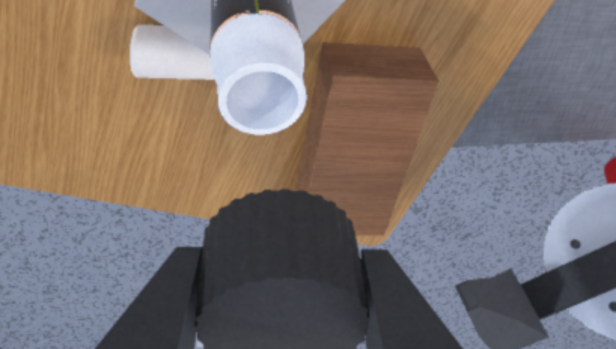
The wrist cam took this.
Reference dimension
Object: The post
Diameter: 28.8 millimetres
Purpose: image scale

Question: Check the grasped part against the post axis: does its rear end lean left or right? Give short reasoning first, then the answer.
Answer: Leading end at (279, 241)
20 mm back along its center line: (282, 320)
If it were straight, that would be at (288, 319)
The difference has a component of 6.3 px left
At about 4.95 px/mm, that's 6.3 / 4.95 = 1.3 mm
Its rear end leans asin(1.3 / 20) = 4° that way, so its leading end points right
Answer: left

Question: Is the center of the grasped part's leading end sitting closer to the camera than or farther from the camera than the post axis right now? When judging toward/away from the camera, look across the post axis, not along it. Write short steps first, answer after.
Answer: Leading end at (279, 241), post at (262, 101)
Gap along the axis ≈ 63.8 mm
Pushed straight on, it lands at (260, 84)
Its miss has a component of 17.0 px closer to the camera
Scale that way ≈ 2.53 px/mm
Offset = 17.0 / 2.53 = 6.7 mm
Answer: closer

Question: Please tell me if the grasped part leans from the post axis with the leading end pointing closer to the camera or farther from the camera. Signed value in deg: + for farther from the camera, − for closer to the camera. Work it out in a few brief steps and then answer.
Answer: If it were straight, the grasped part would be seen about 51° from end-on
It's seen about 51° from end-on
Its rear end leans 51 - 51 = 0°
Answer: 0
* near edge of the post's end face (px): (258, 66)
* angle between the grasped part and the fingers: 10°
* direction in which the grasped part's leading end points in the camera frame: [-0.03, -0.63, 0.77]
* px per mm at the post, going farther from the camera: 2.5
